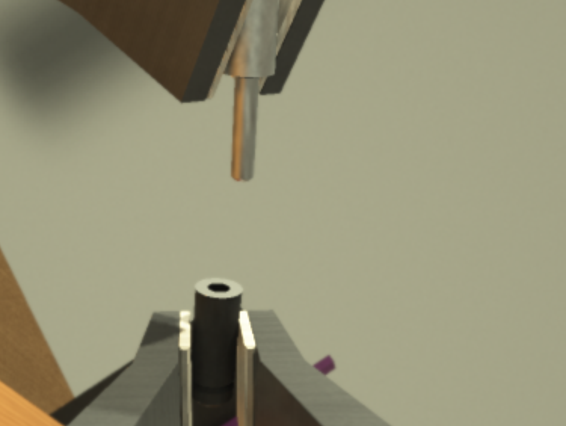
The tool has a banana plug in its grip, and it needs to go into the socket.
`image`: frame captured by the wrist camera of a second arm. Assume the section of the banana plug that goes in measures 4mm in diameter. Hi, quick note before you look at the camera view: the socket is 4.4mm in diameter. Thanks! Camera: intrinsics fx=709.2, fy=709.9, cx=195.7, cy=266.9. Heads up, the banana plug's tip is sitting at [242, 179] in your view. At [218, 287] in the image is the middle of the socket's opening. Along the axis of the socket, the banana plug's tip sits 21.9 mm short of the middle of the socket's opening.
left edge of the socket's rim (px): [207, 287]
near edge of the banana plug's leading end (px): [242, 181]
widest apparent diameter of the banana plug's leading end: 16 px
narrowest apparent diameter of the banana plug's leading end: 5 px
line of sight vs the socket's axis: 66 degrees
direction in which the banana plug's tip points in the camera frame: [-0.02, 0.91, 0.41]
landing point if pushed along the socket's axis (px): [232, 294]
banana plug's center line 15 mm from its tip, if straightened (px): [249, 90]
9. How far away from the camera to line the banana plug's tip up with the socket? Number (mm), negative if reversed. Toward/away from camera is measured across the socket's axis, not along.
2.5
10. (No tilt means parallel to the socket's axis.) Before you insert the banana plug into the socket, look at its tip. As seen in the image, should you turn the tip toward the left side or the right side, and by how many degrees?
The left side, 2 degrees
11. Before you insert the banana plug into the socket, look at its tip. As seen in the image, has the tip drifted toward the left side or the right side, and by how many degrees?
The right side, 2 degrees
